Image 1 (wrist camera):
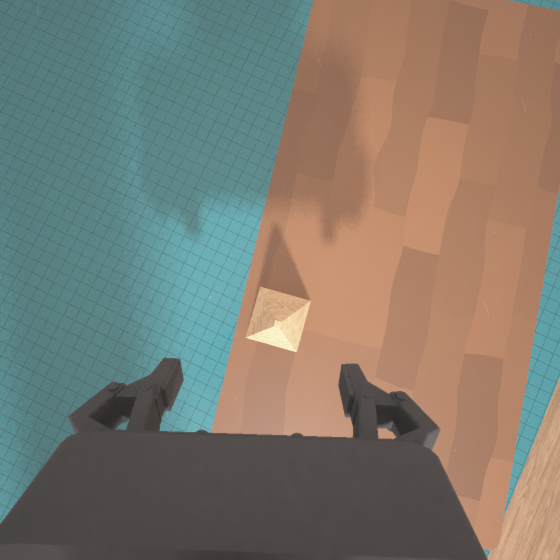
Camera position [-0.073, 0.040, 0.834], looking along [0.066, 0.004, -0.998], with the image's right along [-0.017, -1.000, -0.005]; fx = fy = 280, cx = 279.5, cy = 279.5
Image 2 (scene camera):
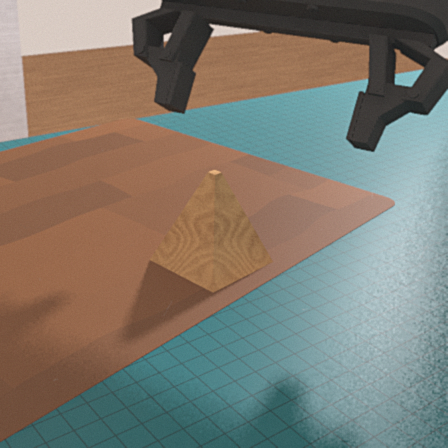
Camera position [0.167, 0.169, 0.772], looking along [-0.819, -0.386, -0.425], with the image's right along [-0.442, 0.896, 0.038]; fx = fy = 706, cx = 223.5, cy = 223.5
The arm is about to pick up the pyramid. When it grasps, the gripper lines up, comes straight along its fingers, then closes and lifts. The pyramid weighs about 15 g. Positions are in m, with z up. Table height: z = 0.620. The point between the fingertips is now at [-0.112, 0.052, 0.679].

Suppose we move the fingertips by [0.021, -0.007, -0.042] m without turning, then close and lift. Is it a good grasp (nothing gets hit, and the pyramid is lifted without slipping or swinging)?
Yes
